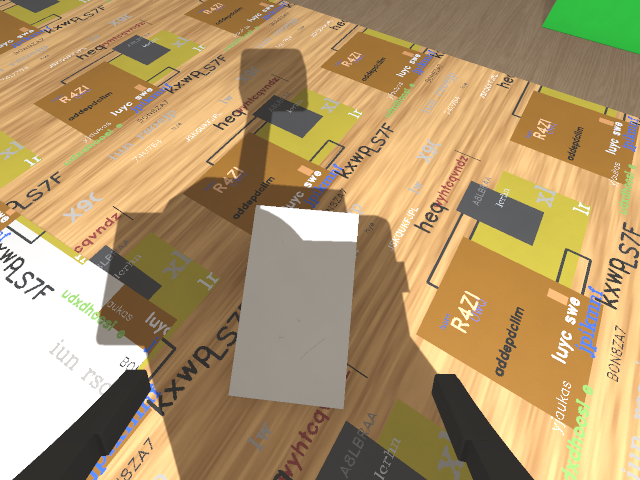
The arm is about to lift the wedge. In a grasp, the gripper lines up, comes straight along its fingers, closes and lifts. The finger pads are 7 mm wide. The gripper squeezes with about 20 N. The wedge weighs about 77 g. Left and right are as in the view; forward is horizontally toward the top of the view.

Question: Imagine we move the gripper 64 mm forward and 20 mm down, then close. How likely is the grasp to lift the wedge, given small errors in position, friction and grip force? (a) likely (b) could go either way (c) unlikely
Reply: b

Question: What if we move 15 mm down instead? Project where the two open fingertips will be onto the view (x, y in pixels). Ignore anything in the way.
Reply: (168, 383) and (419, 386)

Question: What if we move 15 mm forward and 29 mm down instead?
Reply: (190, 348) and (405, 351)

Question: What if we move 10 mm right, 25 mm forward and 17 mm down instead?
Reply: (207, 318) and (432, 321)

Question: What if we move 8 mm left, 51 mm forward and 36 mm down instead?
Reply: (193, 278) and (376, 281)

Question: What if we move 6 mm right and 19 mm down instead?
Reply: (187, 383) and (431, 387)

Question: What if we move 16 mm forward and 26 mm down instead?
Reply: (188, 344) and (406, 347)
